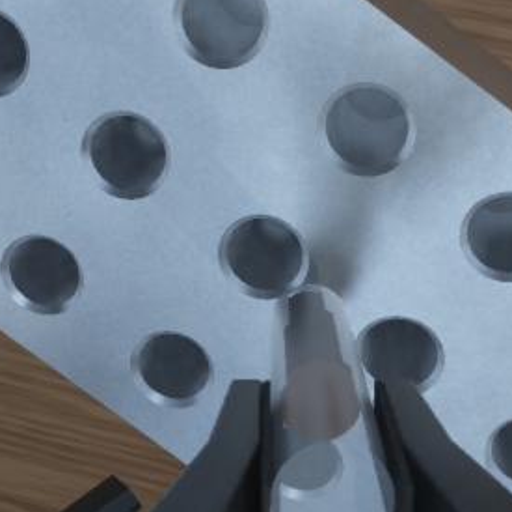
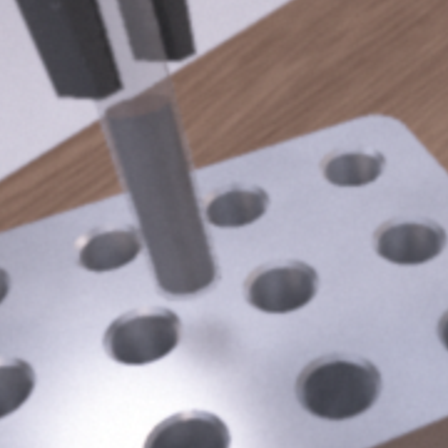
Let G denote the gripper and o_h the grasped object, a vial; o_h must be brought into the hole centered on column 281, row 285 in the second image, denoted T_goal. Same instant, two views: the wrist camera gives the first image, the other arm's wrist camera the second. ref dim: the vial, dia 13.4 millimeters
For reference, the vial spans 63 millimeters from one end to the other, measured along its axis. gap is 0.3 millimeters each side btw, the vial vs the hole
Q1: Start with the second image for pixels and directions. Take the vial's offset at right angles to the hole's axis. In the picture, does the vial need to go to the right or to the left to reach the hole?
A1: It needs to go to the right.

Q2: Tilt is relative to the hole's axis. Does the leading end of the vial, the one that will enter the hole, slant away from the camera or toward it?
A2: toward

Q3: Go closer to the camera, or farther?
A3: Farther.
